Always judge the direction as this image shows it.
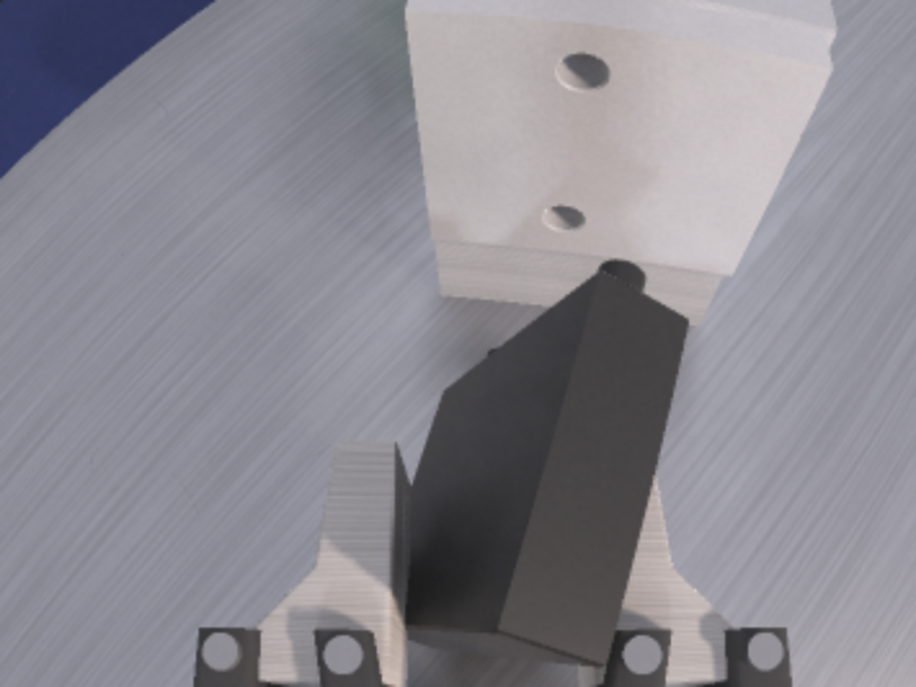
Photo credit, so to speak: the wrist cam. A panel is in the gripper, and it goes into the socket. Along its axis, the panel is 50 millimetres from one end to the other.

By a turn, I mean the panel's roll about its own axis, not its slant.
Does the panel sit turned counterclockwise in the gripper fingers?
no
